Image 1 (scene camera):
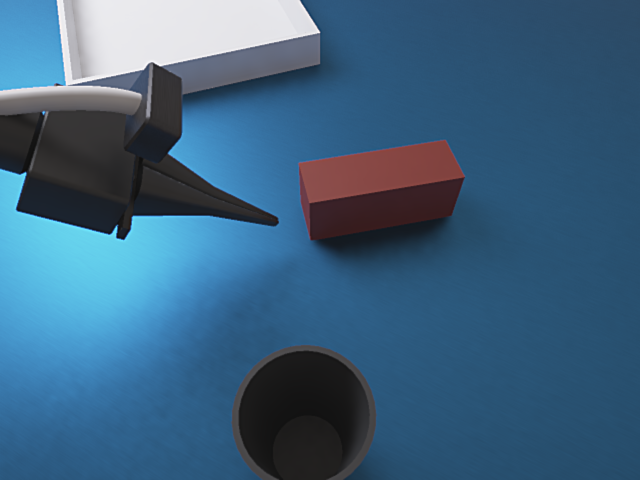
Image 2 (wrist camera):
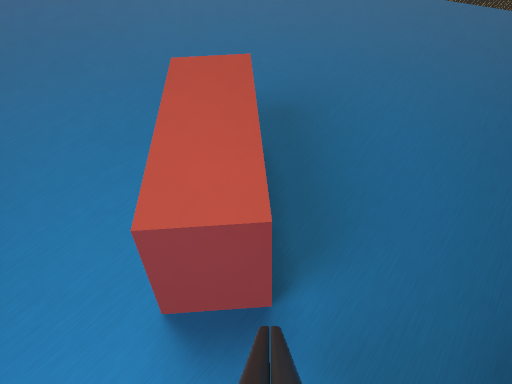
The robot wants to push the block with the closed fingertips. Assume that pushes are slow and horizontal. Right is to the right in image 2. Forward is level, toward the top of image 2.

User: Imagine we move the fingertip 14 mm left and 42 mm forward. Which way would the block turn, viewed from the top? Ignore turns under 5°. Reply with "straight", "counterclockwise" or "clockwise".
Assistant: straight

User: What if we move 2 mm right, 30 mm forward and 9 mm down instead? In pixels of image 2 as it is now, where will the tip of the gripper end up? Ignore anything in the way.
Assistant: [273, 271]

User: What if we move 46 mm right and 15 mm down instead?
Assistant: [406, 353]
